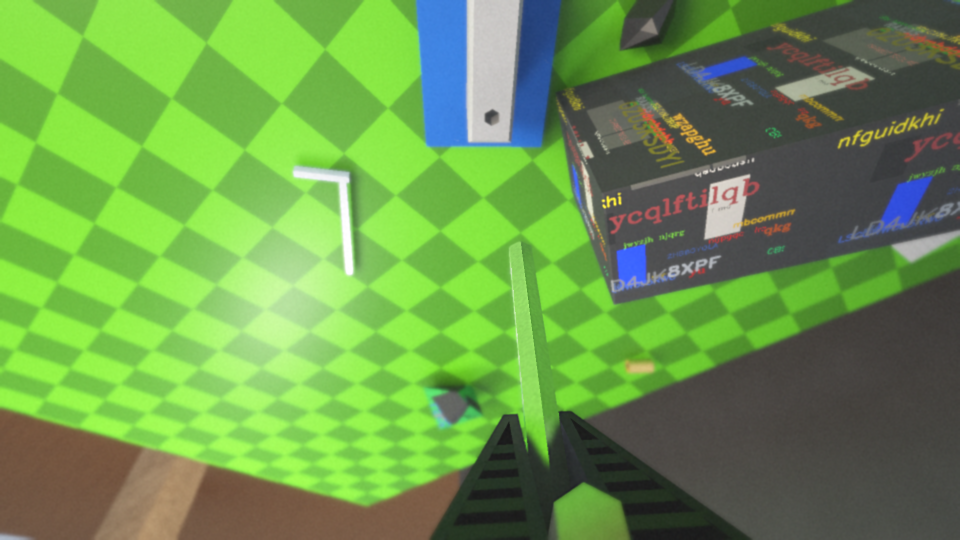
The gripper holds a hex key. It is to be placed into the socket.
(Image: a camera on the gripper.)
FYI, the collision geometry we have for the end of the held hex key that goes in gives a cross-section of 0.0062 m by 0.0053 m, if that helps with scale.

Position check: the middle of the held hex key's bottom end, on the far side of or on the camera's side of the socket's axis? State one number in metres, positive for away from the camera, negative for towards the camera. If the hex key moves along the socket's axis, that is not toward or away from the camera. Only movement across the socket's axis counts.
0.0008
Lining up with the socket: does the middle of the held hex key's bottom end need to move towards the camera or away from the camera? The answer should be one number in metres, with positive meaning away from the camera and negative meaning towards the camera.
-0.0008
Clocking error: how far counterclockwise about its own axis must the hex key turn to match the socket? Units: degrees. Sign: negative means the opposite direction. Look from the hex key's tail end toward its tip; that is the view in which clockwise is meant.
-3.6
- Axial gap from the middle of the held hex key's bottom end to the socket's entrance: 0.0754 m
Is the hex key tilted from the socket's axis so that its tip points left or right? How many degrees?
Right, 1.7°
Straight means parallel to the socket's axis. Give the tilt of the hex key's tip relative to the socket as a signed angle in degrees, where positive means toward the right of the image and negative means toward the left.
+1.7°
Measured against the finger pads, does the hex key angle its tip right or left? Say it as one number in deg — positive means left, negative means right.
-2.3
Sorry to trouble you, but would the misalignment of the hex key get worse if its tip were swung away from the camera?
Yes
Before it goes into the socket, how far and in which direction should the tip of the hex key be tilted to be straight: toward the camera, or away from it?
4.6° toward the camera
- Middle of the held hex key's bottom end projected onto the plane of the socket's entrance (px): [497, 118]
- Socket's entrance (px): [492, 117]
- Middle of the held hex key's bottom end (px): [520, 250]
